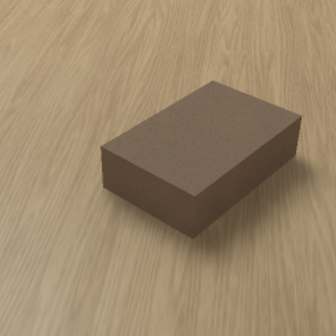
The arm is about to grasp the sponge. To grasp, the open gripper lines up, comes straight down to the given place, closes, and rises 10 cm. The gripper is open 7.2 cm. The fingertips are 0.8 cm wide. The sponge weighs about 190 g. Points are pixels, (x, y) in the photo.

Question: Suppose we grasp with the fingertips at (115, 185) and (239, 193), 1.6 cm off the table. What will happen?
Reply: It slips out as the fingers close.
